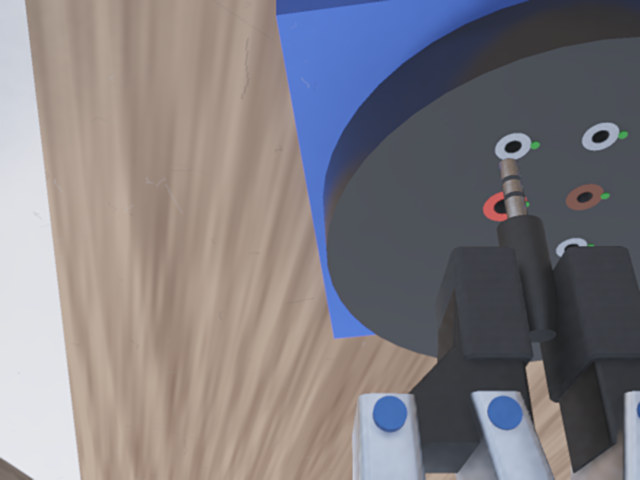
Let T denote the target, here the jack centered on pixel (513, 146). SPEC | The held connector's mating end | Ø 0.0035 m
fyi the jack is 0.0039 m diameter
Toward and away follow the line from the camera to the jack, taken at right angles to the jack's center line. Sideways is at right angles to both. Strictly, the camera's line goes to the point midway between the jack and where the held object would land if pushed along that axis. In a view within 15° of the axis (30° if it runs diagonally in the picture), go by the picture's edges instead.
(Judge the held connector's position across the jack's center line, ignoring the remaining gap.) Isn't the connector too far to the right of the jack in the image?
No
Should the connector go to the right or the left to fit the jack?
It should go to the right.
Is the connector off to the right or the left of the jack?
It's off to the left.
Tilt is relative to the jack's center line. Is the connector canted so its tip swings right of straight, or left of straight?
Right
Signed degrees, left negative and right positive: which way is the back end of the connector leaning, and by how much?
-6°
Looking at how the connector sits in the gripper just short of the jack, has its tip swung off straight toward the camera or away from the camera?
Its tip has swung 8° toward the camera.
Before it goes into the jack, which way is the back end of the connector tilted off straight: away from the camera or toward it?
The back end is tilted 8° away from the camera.
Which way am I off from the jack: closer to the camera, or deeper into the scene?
Closer to the camera.
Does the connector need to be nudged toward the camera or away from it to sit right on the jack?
Away from it
